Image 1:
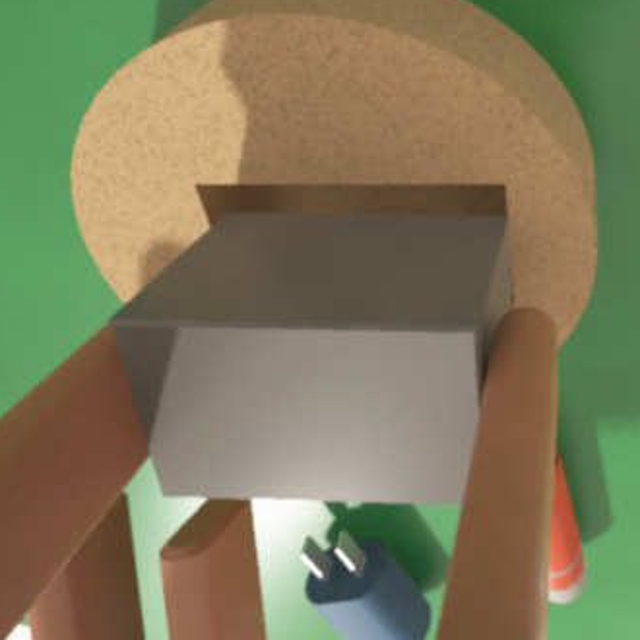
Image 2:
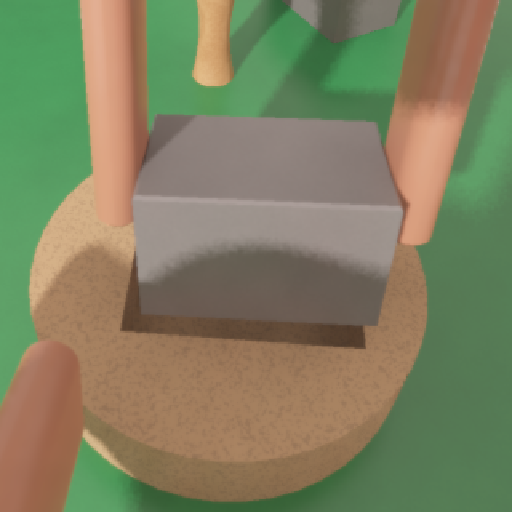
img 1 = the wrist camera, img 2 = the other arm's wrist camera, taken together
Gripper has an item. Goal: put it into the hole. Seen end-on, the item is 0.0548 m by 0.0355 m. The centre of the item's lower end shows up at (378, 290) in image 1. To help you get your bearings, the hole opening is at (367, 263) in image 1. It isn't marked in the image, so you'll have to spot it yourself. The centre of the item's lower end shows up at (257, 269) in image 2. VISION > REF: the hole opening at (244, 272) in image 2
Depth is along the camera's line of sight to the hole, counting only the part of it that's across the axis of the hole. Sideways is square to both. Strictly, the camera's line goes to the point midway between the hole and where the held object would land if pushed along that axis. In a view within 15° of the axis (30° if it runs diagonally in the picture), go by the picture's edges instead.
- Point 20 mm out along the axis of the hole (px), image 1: (337, 338)
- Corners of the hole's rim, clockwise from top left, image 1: (194, 184), (505, 184), (516, 332), (248, 331)
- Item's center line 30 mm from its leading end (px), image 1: (320, 397)
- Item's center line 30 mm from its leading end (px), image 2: (264, 173)
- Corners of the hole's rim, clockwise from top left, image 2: (142, 208), (351, 221), (366, 349), (119, 331)
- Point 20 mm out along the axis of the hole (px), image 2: (249, 223)
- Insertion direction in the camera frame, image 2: [-0.02, 0.70, 0.71]
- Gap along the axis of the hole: 5.0 mm
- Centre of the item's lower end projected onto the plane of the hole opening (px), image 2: (256, 281)
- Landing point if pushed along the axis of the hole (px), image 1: (384, 273)

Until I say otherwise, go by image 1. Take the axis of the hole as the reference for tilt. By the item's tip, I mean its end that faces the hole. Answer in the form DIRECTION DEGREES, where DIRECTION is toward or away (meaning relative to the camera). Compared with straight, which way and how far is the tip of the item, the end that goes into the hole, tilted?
away 9

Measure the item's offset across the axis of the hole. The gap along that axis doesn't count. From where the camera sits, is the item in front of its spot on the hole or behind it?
behind

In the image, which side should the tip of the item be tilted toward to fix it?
Left

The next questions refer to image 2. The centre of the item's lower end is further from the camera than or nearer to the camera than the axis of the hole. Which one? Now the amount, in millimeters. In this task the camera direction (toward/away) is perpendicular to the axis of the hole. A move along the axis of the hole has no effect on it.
Nearer, 2.4 mm

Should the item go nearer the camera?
No
